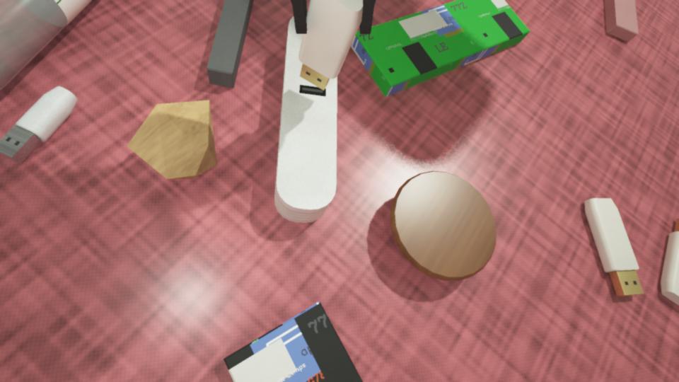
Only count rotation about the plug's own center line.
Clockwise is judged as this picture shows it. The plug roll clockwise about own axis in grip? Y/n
Yes

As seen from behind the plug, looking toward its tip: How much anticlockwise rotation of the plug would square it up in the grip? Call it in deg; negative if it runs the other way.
+27

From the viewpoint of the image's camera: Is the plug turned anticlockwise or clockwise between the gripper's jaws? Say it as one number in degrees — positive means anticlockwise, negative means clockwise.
-27
